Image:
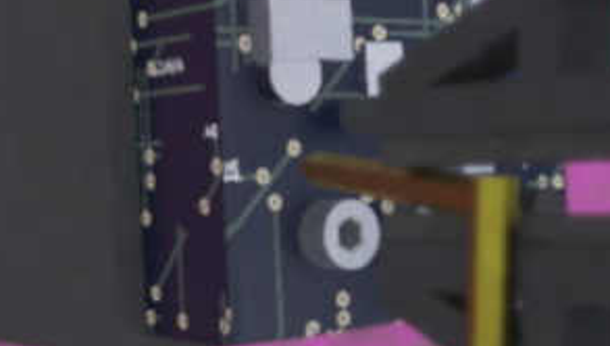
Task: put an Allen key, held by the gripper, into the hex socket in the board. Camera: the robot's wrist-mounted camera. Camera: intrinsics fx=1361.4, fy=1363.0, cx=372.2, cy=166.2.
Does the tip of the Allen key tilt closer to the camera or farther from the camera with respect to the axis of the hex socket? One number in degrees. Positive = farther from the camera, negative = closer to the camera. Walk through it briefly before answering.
If it were straight, the Allen key would be seen about 36° from end-on
It's seen about 16° from end-on
Its tail end leans 36 - 16 = 20° closer to the camera, so its tip points farther from the camera
Answer: +20

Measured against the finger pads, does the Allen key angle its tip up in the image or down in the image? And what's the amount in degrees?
4° up

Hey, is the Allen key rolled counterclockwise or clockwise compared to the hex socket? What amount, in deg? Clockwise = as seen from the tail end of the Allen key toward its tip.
3° clockwise

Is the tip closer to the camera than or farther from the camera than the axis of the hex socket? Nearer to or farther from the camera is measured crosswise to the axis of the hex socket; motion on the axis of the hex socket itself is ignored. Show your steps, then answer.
Tip at [315, 168], hex socket at [352, 234]
Gap along the axis ≈ 15.6 mm
Pushed straight in, it lands at [225, 171]
Its miss has a component of 126.4 px closer to the camera
Scale that way ≈ 7.65 px/mm
Offset = 126.4 / 7.65 = 16.5 mm
Answer: closer

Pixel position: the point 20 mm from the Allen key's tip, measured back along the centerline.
[385, 180]

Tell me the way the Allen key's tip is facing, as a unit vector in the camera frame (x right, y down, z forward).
[-0.32, -0.05, 0.95]

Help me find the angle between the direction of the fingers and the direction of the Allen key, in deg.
21

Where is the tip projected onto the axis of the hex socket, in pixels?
[446, 237]

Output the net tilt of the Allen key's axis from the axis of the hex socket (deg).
21
